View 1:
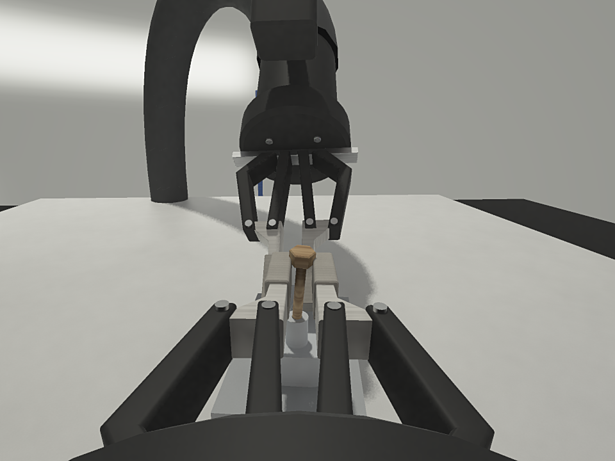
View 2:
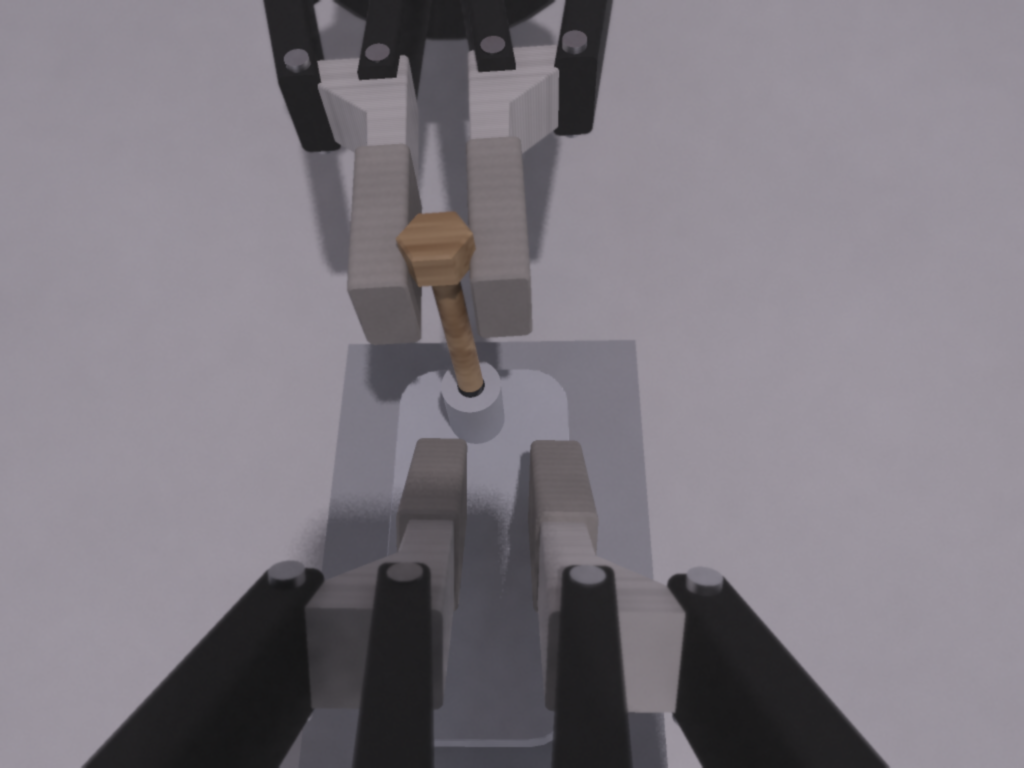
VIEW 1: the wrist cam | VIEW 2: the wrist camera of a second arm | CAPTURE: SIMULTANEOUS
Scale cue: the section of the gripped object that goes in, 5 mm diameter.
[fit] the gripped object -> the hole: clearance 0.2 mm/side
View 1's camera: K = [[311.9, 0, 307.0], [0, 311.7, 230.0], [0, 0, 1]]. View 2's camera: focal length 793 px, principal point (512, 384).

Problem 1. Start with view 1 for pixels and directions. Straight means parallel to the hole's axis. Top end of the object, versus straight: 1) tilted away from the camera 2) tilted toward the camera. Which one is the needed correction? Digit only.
1
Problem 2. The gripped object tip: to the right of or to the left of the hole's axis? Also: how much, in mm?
0.0 mm
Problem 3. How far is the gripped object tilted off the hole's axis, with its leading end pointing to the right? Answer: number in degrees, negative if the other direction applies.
-3
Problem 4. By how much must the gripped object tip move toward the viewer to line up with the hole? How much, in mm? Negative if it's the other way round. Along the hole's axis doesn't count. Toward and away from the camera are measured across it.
-0.5
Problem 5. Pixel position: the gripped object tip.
(297, 316)
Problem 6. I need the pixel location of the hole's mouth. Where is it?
(297, 316)
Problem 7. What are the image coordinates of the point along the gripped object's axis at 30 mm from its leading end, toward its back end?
(301, 267)
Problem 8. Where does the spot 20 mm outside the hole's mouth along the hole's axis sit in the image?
(297, 281)
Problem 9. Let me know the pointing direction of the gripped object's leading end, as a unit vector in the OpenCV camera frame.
[-0.08, 0.89, 0.45]
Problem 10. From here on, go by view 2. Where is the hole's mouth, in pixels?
(471, 385)
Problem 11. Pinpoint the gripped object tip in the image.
(470, 381)
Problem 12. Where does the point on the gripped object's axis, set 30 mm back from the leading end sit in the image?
(443, 274)
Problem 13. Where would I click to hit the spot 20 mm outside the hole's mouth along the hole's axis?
(461, 332)
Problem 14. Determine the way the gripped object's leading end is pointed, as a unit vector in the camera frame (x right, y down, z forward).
[0.11, 0.59, 0.80]
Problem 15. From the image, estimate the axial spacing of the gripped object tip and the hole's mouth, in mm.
0.6 mm
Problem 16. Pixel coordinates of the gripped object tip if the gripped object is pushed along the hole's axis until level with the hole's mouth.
(470, 383)
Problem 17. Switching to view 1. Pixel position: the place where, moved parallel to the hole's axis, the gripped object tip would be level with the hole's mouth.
(297, 316)
